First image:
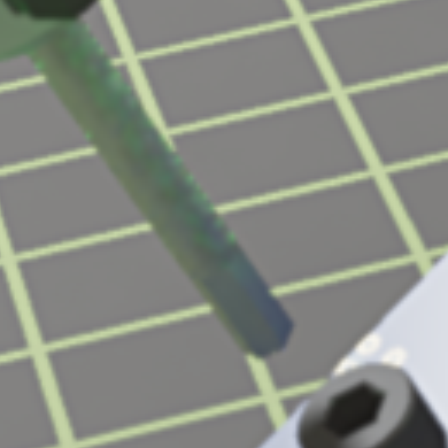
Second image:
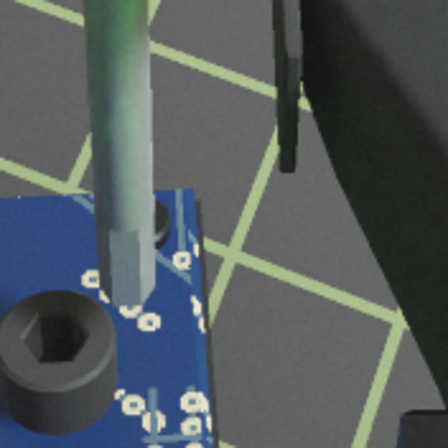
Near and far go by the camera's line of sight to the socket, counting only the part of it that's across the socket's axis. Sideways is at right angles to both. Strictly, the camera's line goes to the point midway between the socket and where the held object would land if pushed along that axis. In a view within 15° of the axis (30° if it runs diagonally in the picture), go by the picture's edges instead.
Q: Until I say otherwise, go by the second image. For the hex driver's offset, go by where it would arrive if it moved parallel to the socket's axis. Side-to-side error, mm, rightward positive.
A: 6.2 mm
